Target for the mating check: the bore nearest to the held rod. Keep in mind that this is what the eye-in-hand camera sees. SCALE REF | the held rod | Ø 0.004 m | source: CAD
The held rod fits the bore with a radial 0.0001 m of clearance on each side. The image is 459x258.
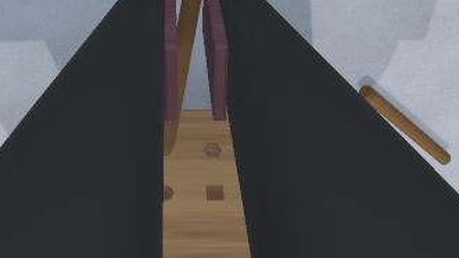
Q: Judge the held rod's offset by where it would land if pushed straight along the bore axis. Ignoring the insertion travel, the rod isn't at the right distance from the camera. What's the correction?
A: Move it farther from the camera.
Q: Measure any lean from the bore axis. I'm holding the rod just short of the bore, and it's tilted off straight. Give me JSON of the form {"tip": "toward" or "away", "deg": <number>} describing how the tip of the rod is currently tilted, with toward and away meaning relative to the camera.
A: {"tip": "toward", "deg": 21}
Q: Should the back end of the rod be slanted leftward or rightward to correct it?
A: It should be slanted leftward.
